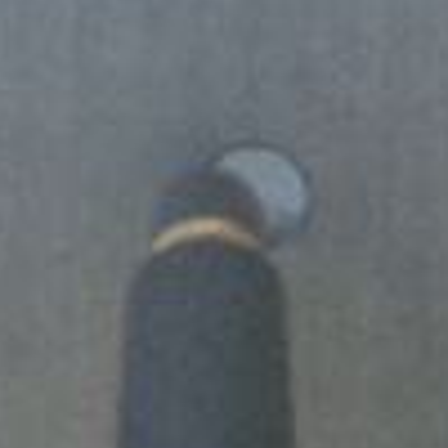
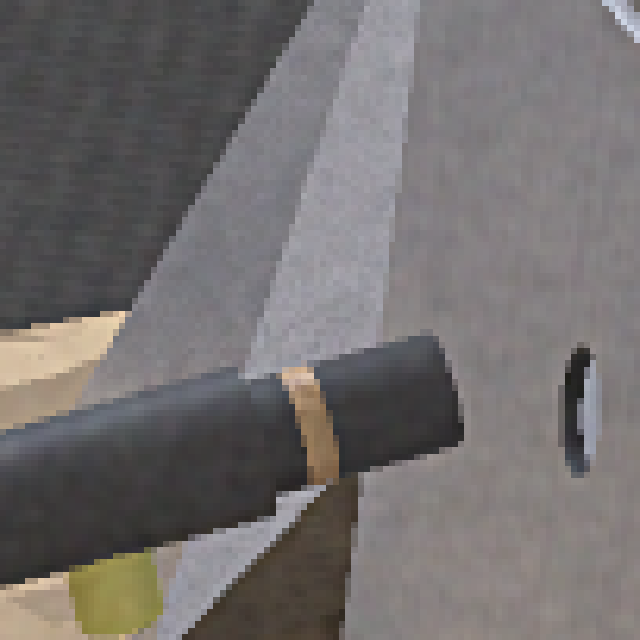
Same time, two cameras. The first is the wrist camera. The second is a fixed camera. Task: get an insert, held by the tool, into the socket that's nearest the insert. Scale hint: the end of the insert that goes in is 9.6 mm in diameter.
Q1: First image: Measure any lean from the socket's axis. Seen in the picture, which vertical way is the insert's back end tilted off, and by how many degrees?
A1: Down, 17.5°
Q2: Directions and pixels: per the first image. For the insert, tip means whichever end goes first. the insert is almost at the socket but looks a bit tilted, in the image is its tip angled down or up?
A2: its tip is angled up.
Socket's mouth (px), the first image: (254, 200)
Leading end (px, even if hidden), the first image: (207, 214)
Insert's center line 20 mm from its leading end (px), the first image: (206, 333)
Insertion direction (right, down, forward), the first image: [-0.01, -0.03, 1.00]
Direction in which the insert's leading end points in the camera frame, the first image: [-0.01, -0.33, 0.94]
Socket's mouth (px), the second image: (580, 412)
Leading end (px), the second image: (446, 388)
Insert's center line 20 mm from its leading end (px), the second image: (207, 453)
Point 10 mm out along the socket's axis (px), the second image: (459, 409)
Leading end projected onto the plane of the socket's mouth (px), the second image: (566, 390)
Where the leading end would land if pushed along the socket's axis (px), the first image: (207, 197)
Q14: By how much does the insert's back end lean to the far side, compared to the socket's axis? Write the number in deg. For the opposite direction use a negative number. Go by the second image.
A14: +6.2
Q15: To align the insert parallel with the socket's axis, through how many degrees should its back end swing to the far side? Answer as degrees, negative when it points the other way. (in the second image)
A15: -6.2
